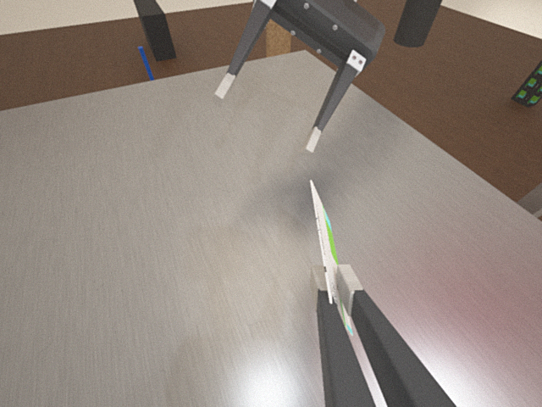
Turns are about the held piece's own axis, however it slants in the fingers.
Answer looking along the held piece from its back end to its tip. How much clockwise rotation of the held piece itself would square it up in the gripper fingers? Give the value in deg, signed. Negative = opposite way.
+24
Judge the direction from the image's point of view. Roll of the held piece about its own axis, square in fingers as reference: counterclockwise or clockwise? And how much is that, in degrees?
24 degrees counterclockwise
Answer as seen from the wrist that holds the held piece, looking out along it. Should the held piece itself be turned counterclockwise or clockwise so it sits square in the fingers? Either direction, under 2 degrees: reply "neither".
clockwise
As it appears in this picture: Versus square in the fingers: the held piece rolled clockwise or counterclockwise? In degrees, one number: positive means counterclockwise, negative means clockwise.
+24
